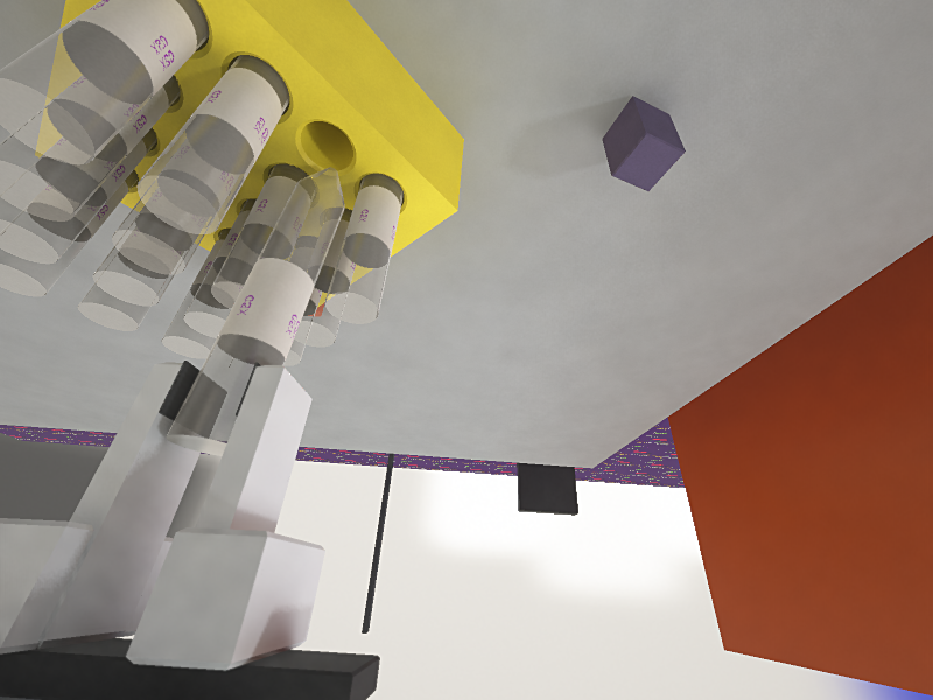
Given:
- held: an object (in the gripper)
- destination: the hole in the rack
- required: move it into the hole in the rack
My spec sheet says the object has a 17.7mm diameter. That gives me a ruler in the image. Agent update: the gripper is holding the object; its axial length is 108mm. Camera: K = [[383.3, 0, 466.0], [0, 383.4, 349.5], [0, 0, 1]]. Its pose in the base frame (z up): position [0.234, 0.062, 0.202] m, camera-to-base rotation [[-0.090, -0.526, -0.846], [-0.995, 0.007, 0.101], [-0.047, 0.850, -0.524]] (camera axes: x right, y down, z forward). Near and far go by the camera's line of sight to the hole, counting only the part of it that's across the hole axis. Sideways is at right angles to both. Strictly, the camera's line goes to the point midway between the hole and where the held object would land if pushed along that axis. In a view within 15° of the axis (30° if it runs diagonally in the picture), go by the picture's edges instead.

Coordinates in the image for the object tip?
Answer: (332, 172)
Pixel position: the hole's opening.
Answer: (326, 149)
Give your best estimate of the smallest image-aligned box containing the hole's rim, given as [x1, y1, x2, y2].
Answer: [299, 123, 352, 173]
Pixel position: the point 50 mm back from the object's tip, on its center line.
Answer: (288, 269)
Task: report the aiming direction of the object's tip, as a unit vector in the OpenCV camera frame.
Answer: [0.10, -0.85, 0.51]
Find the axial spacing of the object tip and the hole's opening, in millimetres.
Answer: 3.7 mm
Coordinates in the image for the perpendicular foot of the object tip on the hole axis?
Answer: (324, 155)
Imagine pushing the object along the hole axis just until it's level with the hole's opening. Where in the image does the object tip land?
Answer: (334, 166)
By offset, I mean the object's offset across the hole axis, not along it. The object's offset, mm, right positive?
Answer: 4.7 mm
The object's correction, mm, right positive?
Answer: -4.7 mm
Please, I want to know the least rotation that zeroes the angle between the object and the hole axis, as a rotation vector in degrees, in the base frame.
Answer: [3, 0, 0]
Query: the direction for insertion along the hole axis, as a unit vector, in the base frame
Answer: [0.00, 0.00, -1.00]
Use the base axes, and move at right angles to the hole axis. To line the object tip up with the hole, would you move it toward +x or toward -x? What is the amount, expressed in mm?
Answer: +x, 6.9 mm
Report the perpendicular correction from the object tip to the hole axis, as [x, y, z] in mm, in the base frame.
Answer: [6.9, 0.4, 0.0]
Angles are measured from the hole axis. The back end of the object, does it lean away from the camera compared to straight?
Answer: Yes
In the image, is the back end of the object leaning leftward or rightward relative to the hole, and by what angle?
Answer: Leftward, 2°
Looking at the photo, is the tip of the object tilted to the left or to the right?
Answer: To the right.
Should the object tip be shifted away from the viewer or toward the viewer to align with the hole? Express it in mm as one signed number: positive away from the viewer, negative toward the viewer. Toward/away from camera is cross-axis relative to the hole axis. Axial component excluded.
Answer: -5.2
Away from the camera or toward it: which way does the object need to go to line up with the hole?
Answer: toward
